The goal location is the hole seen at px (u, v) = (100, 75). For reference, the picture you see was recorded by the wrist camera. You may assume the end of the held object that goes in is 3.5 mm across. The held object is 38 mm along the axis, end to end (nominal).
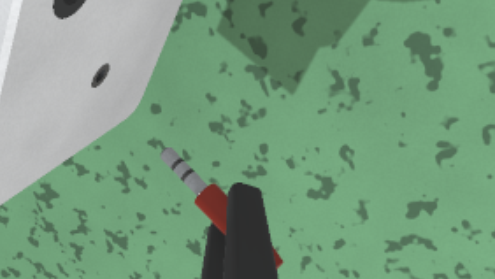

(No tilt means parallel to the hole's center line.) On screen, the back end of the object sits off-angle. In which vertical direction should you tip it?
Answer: Up
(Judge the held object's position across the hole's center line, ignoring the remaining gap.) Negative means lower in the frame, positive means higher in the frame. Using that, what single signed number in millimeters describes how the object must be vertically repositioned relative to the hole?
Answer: +6.1 mm
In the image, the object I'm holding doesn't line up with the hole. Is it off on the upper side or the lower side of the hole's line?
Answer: lower
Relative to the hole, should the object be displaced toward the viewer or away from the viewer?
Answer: Away from the viewer
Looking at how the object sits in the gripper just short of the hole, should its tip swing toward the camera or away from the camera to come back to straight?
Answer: Its tip should swing 8° toward the camera.
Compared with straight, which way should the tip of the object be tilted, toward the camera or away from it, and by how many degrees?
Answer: Toward the camera, 8°
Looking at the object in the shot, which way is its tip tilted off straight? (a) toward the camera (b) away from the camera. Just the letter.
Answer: b
